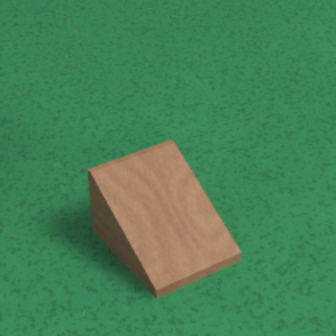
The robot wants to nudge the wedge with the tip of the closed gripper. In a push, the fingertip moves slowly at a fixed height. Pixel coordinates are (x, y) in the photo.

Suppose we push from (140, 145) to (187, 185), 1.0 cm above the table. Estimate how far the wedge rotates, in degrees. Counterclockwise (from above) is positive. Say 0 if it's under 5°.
-44
